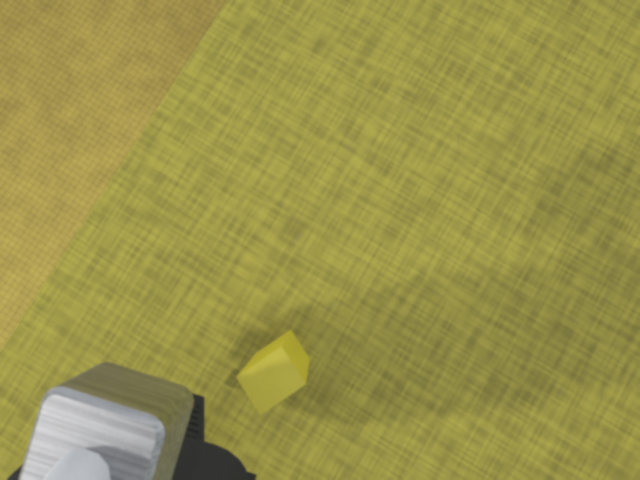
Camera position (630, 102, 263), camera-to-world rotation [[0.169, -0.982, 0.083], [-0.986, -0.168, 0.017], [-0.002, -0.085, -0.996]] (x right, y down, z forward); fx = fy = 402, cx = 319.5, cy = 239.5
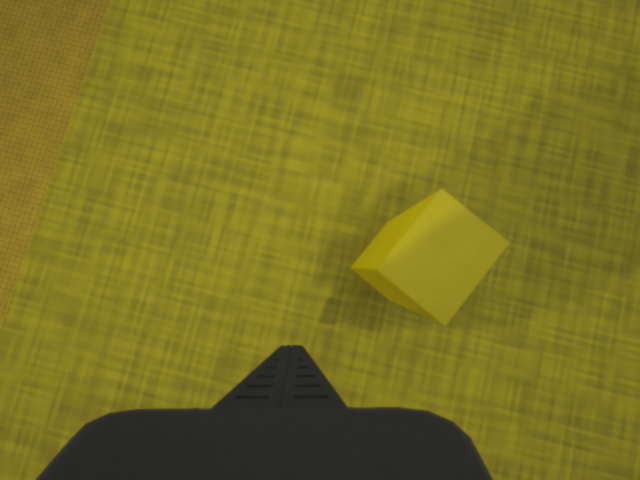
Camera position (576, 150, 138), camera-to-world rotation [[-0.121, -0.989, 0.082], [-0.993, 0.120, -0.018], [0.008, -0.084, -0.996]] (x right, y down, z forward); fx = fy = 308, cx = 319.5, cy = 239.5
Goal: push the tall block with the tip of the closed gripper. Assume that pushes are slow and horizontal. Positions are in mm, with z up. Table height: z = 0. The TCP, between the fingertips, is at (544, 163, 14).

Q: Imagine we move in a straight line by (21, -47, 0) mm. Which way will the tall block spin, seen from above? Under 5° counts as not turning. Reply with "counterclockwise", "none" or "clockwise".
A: counterclockwise

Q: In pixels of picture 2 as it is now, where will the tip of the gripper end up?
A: (403, 283)

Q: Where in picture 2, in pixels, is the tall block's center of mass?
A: (407, 258)
